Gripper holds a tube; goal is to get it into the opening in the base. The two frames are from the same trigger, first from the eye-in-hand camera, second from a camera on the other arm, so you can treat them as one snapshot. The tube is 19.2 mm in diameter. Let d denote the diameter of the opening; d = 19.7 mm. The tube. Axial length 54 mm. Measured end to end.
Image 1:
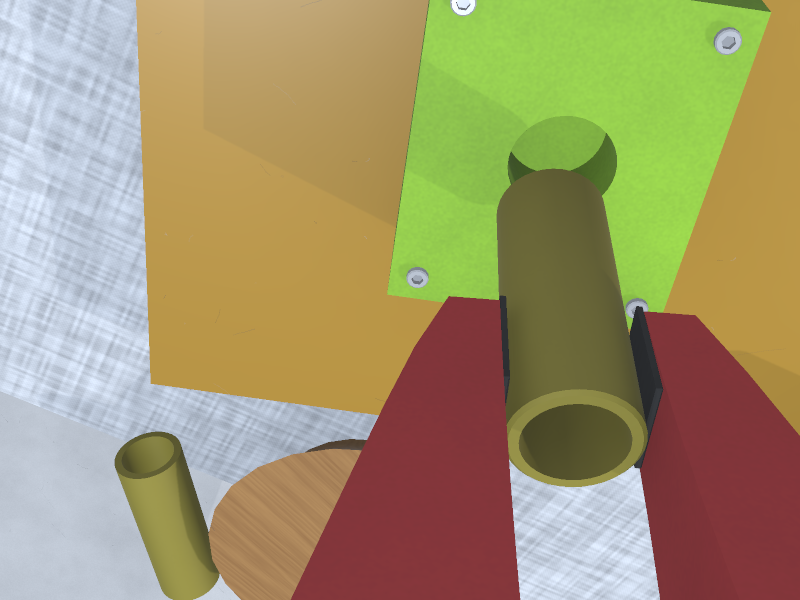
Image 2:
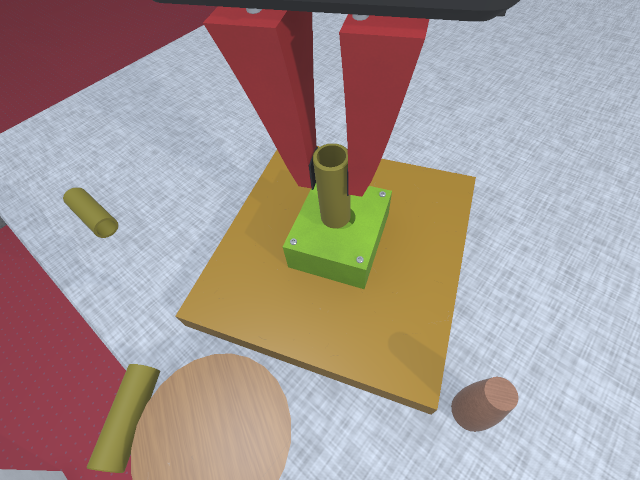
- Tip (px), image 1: [550, 214]
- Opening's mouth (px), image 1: [562, 166]
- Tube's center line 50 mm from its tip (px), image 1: [572, 419]
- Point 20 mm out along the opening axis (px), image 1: [571, 222]
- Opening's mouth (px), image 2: [340, 217]
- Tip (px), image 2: [335, 215]
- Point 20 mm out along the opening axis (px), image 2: [340, 197]
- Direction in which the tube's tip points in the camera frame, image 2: [0.08, 0.50, 0.86]
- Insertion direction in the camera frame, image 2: [0.06, 0.56, 0.83]
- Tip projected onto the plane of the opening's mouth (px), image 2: [336, 223]
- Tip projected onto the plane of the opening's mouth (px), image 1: [547, 193]
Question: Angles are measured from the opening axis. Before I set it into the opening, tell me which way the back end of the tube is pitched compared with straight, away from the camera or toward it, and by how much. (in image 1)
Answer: Away from the camera by 3.9°
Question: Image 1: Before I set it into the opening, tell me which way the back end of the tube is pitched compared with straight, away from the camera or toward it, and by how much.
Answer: Away from the camera by 3.9°
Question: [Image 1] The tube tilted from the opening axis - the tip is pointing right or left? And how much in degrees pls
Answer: Right, 0.8°
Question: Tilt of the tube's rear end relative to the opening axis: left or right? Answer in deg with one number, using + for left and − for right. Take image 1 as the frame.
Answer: 0.8
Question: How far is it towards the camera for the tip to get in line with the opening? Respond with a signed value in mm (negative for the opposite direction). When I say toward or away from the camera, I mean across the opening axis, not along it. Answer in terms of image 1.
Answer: 5.0
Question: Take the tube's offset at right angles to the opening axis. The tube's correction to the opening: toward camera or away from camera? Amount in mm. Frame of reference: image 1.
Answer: Toward camera, 5.0 mm.
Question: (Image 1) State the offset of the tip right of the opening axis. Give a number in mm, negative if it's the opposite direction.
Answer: -3.3
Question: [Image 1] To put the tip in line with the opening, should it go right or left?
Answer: Right
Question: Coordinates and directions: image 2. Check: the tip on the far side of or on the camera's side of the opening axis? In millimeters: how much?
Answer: Camera's side, 5.0 mm
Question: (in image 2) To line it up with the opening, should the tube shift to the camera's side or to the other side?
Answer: the other side
